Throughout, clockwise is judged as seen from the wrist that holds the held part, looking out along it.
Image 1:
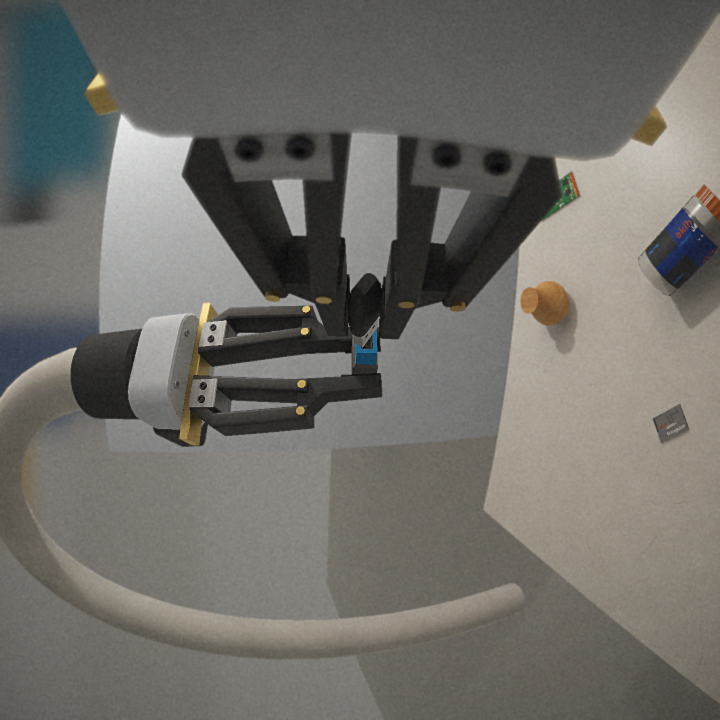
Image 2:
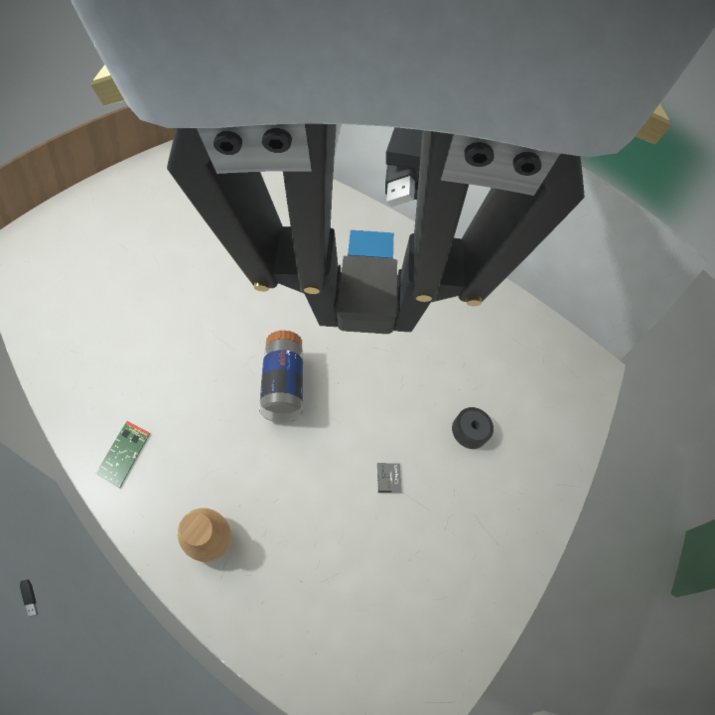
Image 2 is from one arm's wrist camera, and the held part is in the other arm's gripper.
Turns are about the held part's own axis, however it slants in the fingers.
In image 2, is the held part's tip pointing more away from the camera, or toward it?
Toward
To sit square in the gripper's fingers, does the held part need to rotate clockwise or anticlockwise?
Anticlockwise
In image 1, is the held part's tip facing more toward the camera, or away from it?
Away
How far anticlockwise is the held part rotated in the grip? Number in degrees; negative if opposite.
-31.7
